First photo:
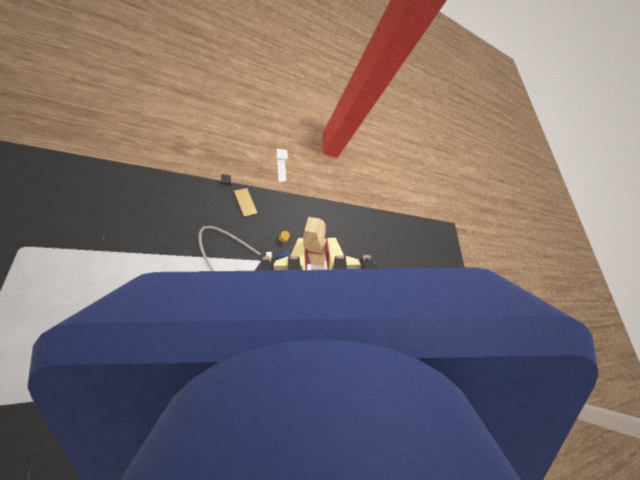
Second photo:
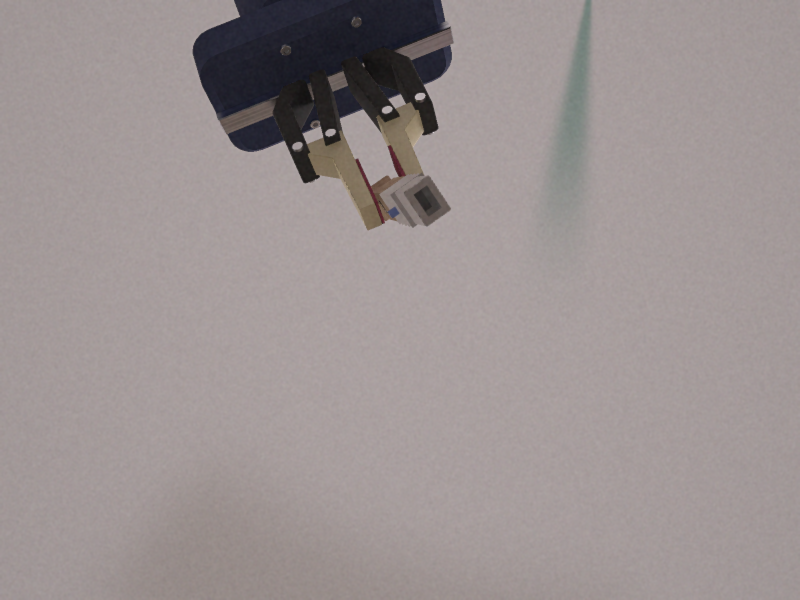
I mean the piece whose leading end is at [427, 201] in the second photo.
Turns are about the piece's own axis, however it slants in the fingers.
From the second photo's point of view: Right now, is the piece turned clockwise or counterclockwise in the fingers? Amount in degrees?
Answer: counterclockwise, 12.5°

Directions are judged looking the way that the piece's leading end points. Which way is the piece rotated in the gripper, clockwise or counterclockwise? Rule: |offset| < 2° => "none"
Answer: clockwise

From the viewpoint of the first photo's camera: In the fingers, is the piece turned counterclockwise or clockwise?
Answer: clockwise

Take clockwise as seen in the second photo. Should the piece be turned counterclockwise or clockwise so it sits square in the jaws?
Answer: clockwise
